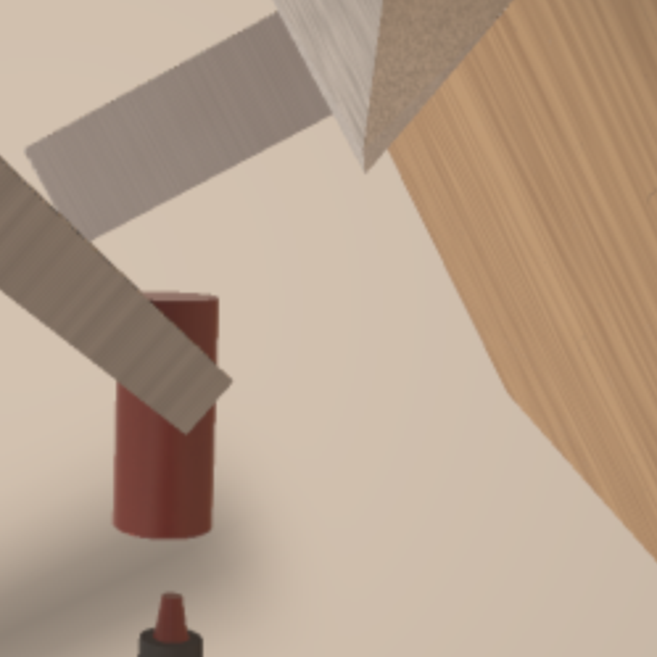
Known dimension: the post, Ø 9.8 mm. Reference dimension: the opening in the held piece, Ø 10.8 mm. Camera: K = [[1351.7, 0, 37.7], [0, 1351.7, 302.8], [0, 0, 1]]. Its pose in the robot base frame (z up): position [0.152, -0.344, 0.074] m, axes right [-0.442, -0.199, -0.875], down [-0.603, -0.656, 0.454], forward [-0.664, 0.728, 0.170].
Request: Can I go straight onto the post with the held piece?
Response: Not yet. Shift the held piece 2 mm right and 2 mm toward the camera. Then slide it straight on.

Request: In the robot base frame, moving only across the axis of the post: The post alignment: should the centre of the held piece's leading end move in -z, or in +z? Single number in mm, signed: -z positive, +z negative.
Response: 2

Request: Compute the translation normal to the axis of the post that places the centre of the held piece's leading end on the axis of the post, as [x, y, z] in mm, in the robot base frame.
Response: [0.9, -2.2, -1.5]

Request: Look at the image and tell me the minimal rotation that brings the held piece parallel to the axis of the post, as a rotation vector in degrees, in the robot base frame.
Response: [0, 0, 0]

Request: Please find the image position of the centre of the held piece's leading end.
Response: [162, 527]

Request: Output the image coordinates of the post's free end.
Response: [172, 595]

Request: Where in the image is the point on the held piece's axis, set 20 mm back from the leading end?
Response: [166, 386]

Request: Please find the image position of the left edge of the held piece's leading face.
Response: [112, 525]

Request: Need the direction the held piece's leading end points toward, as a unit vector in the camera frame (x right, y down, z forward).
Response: [-0.02, 1.00, 0.10]

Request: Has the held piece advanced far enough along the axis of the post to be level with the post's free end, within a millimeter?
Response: No

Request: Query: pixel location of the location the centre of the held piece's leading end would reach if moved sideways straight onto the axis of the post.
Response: [173, 532]

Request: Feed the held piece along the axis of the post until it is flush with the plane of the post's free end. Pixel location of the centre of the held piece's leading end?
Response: [160, 590]

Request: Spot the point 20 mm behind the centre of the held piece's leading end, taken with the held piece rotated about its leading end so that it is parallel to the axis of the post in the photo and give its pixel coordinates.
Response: [166, 386]

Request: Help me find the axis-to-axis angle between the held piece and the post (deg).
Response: 0
